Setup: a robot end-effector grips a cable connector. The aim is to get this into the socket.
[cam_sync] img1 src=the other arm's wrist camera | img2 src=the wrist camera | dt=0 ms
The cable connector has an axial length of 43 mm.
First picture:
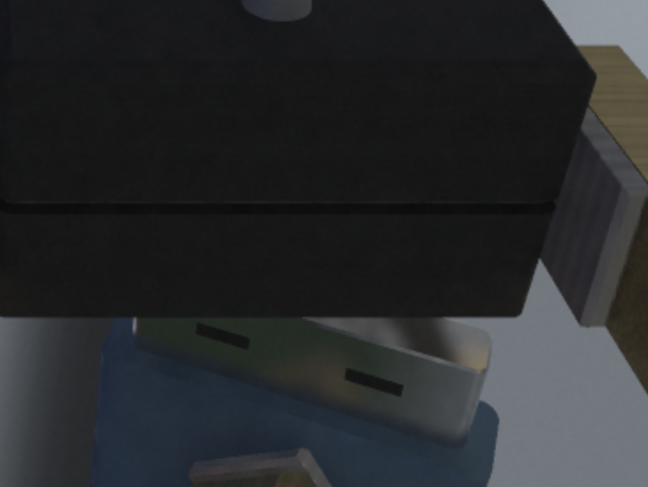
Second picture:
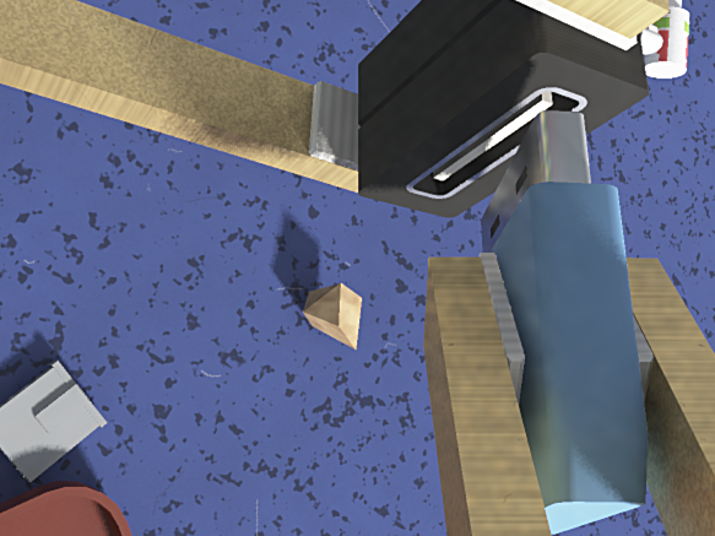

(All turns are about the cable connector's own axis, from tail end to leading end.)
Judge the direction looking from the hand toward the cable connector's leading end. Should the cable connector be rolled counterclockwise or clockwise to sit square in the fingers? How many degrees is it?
4° counterclockwise

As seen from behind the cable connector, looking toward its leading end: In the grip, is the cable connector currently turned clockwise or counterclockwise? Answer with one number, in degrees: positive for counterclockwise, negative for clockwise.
-4
